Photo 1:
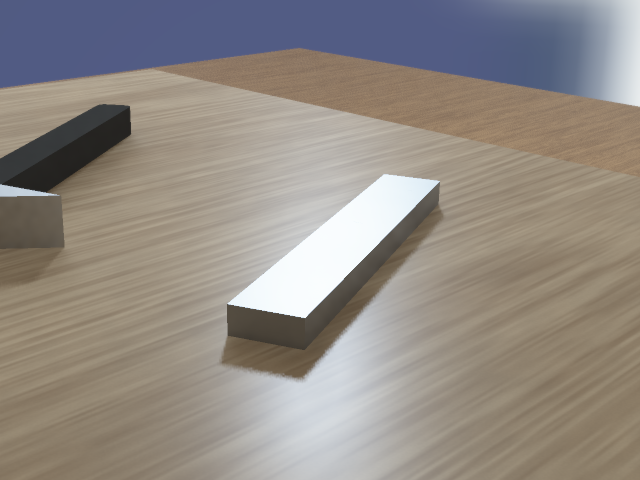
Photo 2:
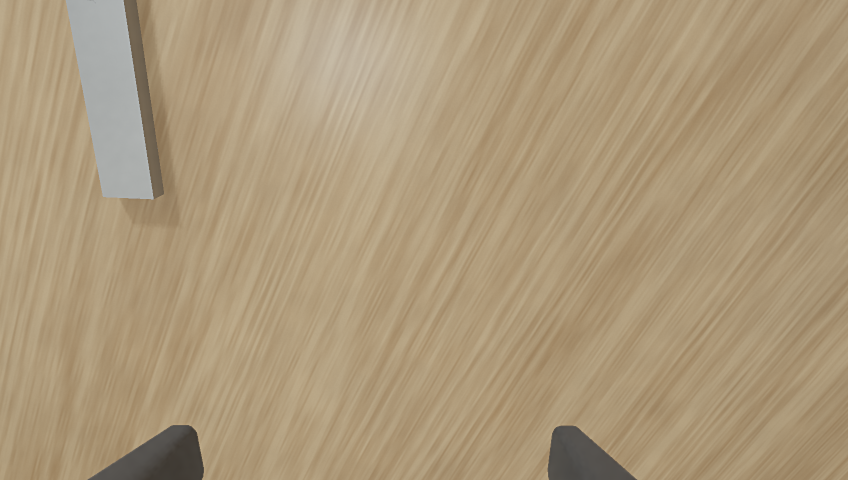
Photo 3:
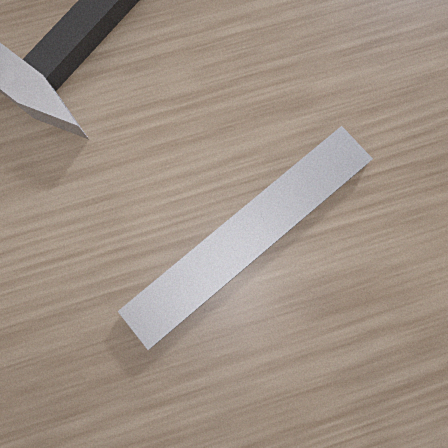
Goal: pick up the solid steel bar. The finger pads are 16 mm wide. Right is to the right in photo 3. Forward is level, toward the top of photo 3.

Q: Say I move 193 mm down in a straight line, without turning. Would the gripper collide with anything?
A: No.
